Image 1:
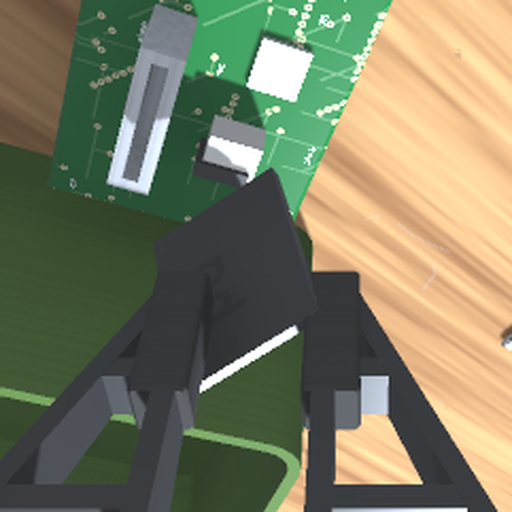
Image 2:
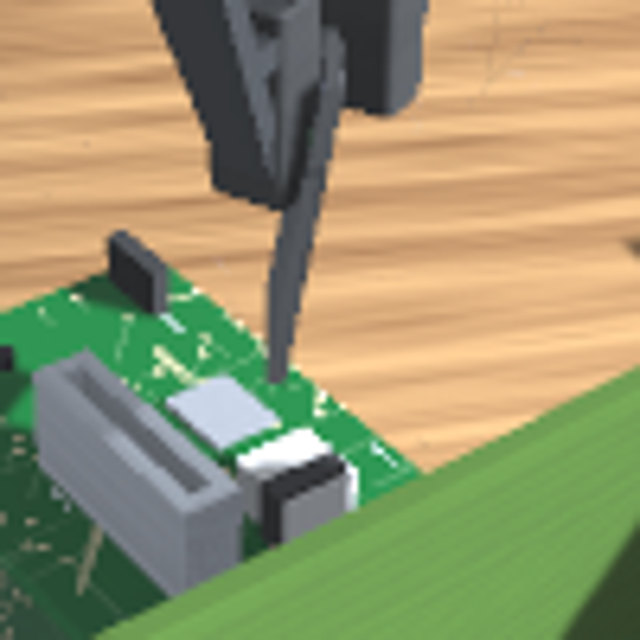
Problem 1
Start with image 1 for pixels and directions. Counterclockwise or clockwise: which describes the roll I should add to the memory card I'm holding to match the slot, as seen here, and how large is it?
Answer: Counterclockwise, 39°.
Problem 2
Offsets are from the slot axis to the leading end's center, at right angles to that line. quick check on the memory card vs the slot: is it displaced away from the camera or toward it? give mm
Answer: away from the camera, 5.9 mm
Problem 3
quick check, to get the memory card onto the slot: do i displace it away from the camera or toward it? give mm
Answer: toward the camera, 5.9 mm
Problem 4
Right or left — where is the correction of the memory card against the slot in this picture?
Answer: Left
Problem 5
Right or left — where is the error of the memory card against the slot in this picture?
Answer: Right
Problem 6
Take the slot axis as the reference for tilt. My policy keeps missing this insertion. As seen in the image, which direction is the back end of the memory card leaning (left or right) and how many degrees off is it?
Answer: Right, 15 degrees
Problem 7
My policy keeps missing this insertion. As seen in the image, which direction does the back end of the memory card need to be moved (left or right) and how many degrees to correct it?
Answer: Left, 15 degrees
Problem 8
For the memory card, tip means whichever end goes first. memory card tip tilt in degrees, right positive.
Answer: -15
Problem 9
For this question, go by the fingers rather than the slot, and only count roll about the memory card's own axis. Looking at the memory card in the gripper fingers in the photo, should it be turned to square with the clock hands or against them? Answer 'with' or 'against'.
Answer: with
